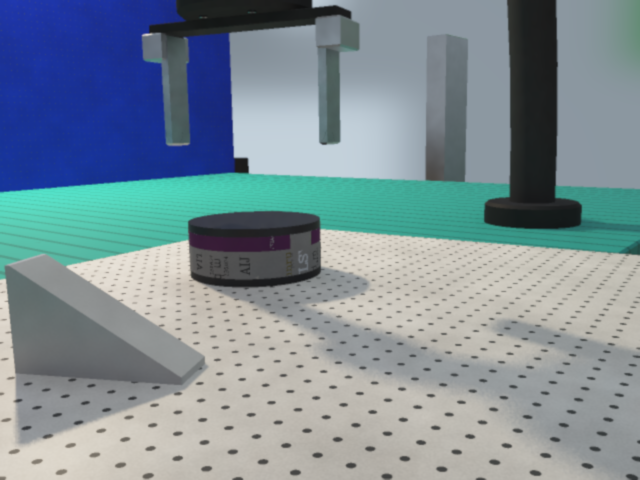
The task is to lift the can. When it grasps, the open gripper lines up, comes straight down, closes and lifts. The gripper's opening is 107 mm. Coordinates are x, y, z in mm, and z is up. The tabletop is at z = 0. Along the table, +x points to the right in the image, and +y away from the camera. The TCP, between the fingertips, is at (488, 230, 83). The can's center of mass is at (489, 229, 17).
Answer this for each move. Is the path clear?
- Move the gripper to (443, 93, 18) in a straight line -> Yes
